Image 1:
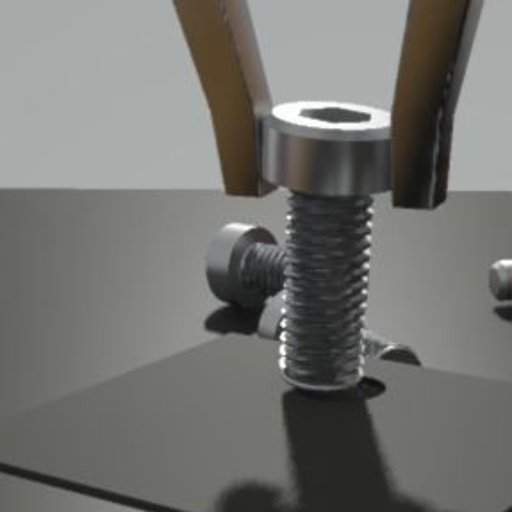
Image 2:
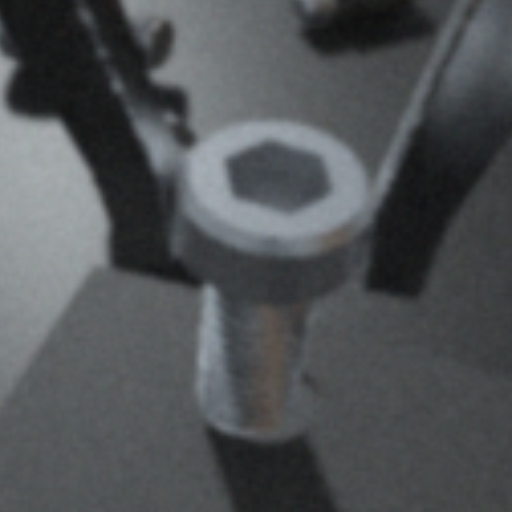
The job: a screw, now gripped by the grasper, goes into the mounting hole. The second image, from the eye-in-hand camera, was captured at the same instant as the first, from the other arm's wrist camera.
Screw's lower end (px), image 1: [321, 377]
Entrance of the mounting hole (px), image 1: [341, 387]
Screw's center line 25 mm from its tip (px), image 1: [326, 276]
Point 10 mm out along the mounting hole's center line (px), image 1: [340, 347]
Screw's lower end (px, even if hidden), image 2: [245, 397]
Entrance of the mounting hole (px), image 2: [268, 400]
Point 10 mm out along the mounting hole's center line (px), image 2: [268, 369]
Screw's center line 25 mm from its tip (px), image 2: [256, 321]
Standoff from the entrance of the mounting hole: 2.7 mm
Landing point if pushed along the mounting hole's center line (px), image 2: [245, 405]
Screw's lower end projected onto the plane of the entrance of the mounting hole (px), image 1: [321, 388]

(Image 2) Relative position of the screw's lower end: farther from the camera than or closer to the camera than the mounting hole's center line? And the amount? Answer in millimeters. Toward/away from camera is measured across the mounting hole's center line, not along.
1.6 mm closer

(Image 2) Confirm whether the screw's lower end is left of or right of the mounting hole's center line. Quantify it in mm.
4.6 mm left

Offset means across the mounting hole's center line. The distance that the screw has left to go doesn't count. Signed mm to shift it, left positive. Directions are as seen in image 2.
-4.6 mm

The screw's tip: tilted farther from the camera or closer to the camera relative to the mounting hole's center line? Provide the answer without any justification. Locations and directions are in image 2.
Farther

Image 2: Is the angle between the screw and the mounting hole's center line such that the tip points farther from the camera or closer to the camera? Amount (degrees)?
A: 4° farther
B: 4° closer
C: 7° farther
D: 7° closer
A

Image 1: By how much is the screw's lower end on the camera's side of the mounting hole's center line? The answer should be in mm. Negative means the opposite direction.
0.4

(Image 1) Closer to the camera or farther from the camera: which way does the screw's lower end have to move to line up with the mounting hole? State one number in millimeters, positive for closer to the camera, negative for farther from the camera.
-0.4
